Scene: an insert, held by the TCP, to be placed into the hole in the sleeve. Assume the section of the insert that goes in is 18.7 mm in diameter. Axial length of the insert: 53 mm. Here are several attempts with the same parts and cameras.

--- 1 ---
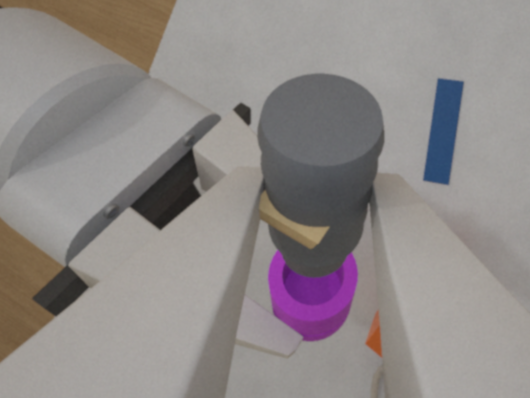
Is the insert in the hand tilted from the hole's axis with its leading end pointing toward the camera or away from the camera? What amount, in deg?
0°
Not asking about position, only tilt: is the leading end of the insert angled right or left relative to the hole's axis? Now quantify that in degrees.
0°

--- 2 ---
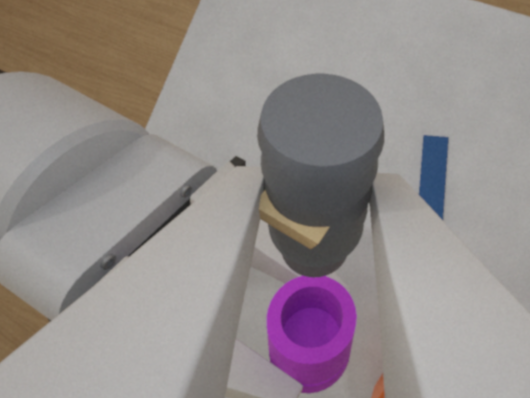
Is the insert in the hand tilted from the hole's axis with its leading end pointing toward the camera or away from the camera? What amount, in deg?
away, 10°

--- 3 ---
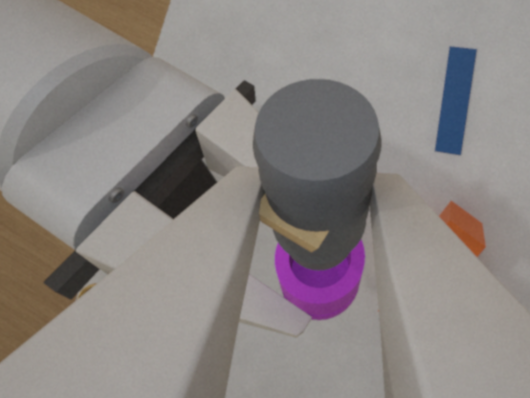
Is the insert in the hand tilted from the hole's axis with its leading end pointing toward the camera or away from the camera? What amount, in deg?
0°
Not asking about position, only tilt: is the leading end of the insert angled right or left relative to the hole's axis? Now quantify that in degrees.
0°

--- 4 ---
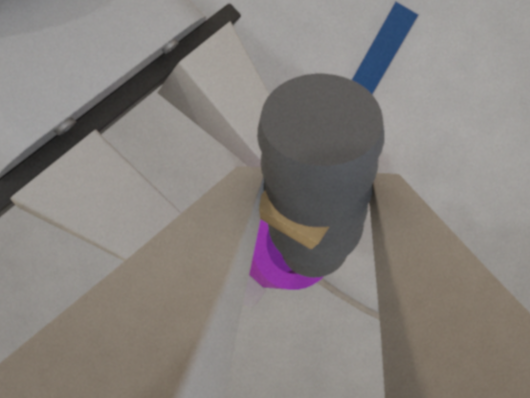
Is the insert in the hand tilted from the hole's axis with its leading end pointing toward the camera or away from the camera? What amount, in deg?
away, 21°
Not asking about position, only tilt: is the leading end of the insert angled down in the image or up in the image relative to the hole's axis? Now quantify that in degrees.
down, 24°

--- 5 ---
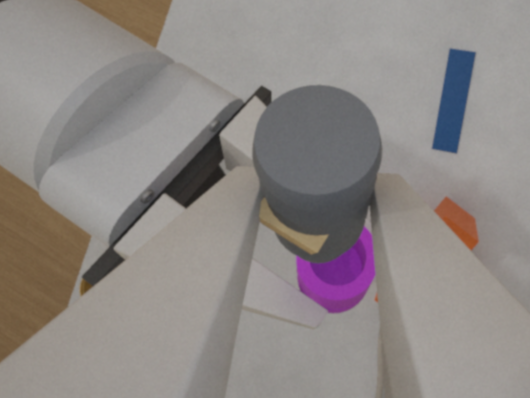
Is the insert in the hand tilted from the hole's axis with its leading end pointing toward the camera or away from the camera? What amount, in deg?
away, 3°
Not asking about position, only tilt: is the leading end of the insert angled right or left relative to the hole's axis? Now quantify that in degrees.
right, 1°

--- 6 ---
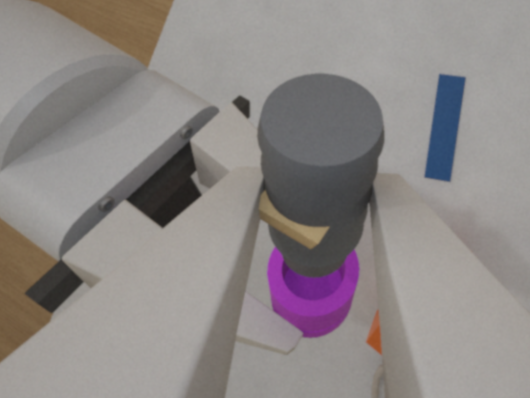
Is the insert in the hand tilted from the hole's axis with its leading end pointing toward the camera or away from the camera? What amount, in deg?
0°
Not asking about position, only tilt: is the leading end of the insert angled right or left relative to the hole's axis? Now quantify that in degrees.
0°
